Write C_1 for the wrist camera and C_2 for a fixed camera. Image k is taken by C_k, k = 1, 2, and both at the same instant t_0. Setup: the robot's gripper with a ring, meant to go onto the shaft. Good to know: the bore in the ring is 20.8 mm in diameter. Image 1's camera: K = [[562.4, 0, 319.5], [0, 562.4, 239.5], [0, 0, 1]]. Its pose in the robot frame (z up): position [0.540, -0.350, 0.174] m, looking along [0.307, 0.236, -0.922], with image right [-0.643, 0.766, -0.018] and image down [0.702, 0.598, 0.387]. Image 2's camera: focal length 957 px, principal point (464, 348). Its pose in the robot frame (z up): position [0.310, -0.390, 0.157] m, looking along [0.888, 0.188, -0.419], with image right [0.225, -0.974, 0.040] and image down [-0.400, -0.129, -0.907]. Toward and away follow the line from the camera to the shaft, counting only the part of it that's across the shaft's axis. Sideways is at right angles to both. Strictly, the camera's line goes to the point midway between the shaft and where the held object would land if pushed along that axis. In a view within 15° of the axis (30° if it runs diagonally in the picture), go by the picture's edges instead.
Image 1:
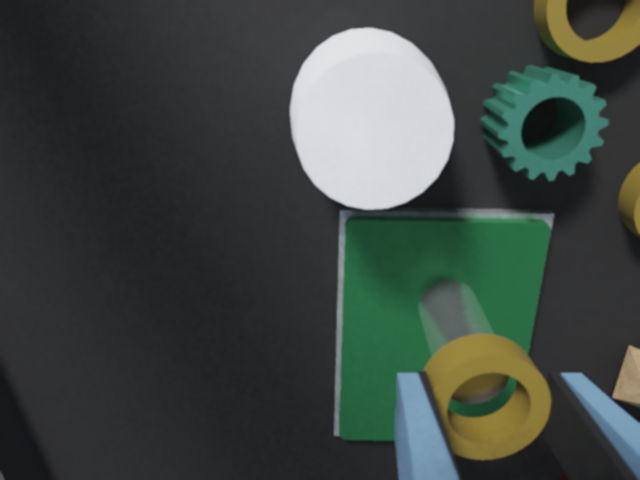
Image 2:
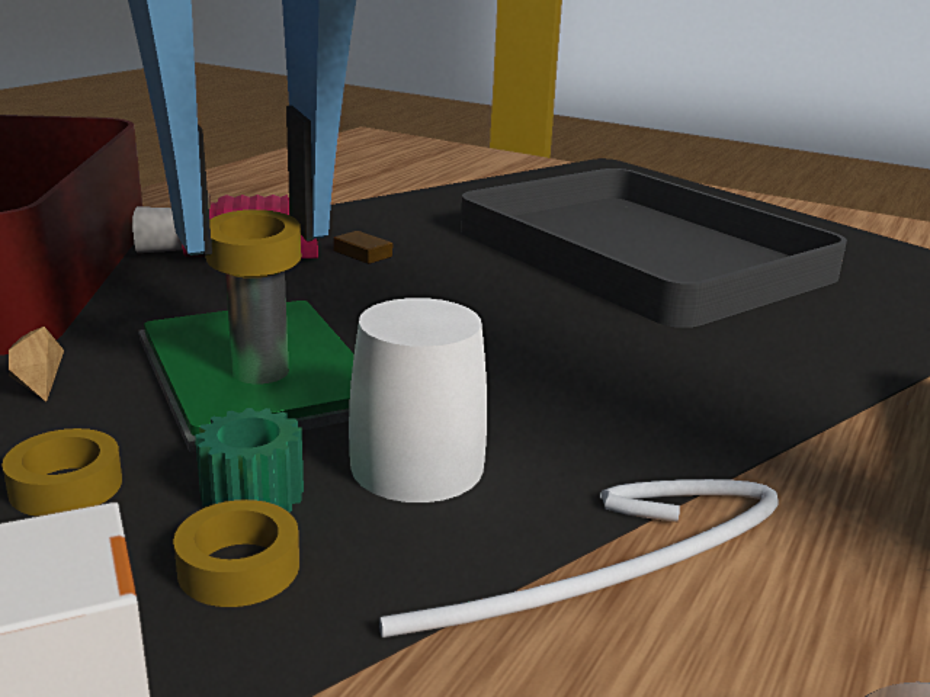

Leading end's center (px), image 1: (477, 384)
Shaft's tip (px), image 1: (474, 375)
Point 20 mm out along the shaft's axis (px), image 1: (493, 426)
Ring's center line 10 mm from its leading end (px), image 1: (488, 407)
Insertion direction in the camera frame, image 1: [0.02, -0.39, 0.92]
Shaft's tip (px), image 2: (254, 267)
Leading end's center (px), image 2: (254, 257)
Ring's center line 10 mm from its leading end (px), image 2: (252, 228)
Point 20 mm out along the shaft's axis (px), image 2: (251, 209)
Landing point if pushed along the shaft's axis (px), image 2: (254, 267)
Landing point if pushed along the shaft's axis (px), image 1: (473, 376)
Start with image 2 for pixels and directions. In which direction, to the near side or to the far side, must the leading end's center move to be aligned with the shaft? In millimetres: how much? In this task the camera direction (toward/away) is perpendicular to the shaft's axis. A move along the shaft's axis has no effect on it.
Near side, 0.4 mm
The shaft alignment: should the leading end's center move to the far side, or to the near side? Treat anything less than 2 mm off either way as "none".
none
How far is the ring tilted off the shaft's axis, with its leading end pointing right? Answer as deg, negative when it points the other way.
0
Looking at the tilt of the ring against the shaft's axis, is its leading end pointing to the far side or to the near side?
Far side
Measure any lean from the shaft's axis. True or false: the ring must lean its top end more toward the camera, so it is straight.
False
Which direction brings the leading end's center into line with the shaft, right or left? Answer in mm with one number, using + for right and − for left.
0.1
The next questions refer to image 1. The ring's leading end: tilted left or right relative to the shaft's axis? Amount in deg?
Left, 3°
